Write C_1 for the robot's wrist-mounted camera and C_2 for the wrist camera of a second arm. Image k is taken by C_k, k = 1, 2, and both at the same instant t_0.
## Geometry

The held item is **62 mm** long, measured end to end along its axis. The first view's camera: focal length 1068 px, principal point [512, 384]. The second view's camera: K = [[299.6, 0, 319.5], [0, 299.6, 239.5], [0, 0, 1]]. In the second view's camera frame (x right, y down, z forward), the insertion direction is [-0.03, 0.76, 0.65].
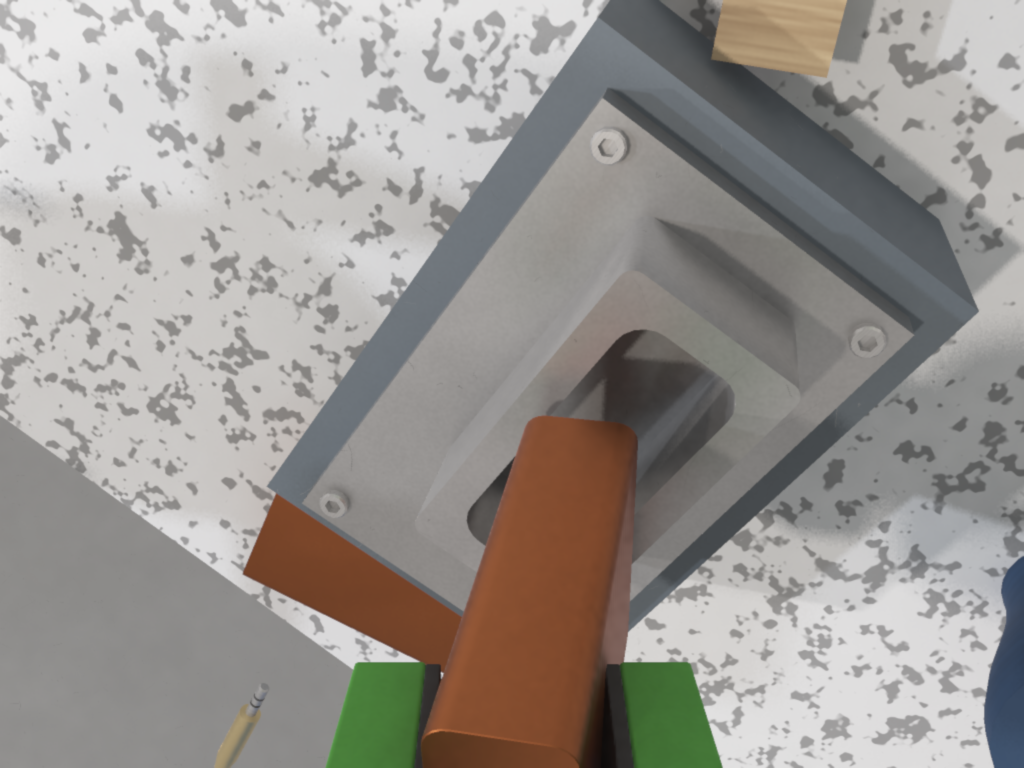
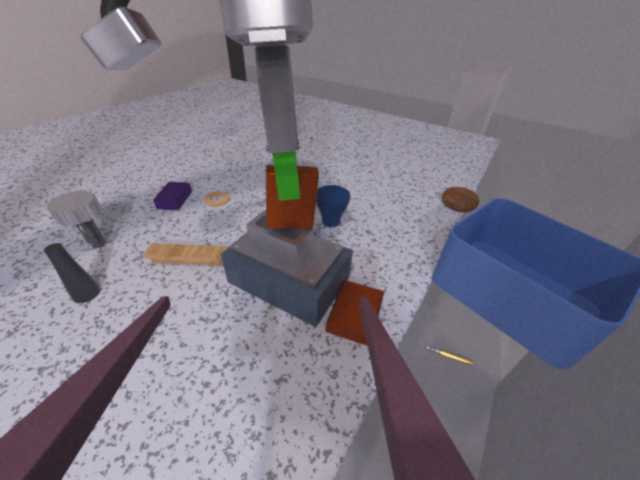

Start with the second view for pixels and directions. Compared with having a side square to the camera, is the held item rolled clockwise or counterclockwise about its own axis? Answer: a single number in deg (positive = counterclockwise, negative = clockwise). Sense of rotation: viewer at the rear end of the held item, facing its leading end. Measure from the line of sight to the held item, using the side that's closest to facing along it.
+2.8
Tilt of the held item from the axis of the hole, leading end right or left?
left
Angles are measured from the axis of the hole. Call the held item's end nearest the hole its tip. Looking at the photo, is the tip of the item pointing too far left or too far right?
It's pointing too far left.
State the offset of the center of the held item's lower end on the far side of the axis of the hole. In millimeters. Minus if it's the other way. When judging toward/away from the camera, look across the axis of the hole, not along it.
-1.6
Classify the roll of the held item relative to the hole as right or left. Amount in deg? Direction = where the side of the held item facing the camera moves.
right, 34.8 deg
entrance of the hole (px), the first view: [593, 466]
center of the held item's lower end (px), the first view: [579, 538]
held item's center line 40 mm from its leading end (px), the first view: [536, 727]
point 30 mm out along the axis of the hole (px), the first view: [565, 578]
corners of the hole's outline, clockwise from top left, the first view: [637, 315], [750, 398], [555, 593], [454, 525]
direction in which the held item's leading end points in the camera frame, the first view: [0.20, -0.53, 0.82]
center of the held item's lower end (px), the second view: [290, 223]
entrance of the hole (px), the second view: [279, 226]
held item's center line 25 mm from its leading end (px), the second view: [290, 203]
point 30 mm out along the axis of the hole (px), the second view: [277, 203]
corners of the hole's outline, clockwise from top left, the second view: [253, 223], [265, 213], [306, 229], [294, 240]
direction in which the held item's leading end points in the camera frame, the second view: [-0.10, 0.76, 0.64]
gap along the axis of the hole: 5.3 mm
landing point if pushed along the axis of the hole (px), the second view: [290, 226]
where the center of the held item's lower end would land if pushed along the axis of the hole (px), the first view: [583, 520]
